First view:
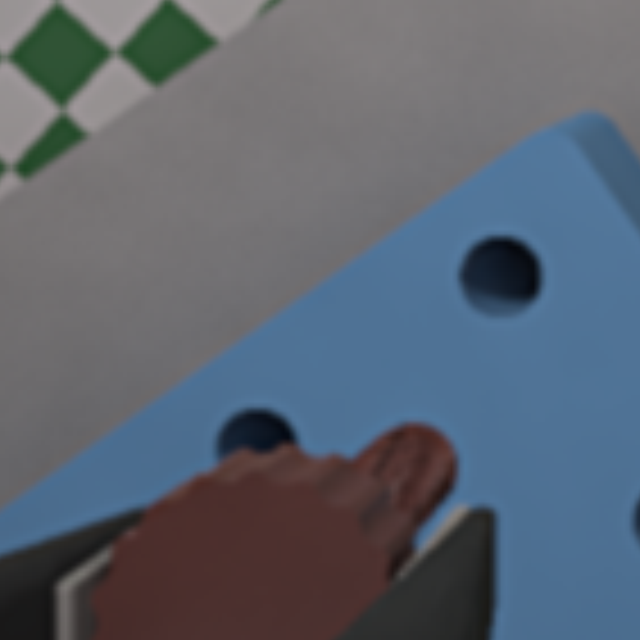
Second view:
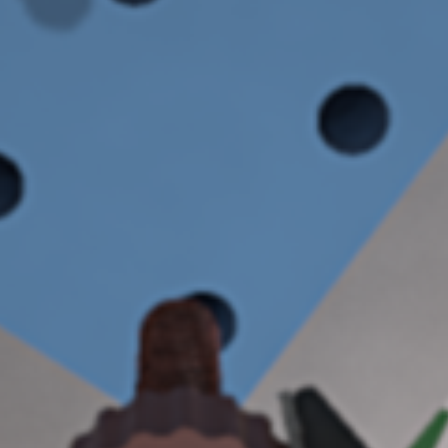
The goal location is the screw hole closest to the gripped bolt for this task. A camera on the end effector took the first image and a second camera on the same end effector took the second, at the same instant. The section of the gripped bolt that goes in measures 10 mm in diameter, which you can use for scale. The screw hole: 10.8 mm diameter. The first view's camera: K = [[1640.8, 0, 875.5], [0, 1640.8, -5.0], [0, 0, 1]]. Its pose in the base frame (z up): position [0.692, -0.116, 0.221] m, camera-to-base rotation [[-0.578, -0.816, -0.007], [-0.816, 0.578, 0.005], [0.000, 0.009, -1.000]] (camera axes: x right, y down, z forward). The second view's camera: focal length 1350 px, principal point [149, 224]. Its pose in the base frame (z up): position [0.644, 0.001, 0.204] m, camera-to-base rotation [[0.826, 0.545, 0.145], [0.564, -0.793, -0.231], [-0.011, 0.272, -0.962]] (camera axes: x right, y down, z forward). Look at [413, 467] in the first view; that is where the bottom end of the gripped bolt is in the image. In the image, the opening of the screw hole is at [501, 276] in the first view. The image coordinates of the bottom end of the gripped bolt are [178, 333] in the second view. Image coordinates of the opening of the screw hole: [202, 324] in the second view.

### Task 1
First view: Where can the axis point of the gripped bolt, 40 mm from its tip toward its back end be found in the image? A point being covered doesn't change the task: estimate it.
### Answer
[285, 591]
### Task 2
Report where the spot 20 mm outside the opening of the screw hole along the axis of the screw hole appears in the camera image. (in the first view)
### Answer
[461, 307]
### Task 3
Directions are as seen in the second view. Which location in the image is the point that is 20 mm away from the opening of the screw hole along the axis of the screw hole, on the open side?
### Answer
[205, 374]
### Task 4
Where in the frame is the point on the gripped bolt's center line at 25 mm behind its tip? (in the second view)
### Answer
[179, 426]
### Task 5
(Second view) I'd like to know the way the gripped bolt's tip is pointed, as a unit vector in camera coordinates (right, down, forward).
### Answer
[0.01, -0.32, 0.95]
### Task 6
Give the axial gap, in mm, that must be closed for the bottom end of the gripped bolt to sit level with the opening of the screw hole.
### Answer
38 mm
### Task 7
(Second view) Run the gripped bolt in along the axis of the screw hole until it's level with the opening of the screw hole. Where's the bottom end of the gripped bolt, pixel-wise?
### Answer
[175, 244]
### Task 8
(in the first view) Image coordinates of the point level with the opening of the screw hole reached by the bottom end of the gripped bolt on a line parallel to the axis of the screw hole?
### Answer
[496, 380]
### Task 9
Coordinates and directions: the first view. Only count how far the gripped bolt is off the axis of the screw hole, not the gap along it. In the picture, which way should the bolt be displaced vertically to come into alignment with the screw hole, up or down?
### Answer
Up
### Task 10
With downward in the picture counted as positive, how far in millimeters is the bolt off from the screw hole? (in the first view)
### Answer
+13 mm
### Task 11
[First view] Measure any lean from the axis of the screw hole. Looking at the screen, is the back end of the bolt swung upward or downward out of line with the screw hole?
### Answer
upward
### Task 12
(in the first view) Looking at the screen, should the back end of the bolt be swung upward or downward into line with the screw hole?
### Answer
downward
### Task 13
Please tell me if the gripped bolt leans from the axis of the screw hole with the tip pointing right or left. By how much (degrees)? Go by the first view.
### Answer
Left, 1°
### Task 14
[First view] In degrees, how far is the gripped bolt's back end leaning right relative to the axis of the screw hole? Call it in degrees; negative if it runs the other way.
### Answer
+1
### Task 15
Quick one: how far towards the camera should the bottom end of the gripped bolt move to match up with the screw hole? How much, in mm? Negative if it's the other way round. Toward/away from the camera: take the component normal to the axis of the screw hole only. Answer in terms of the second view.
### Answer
-13
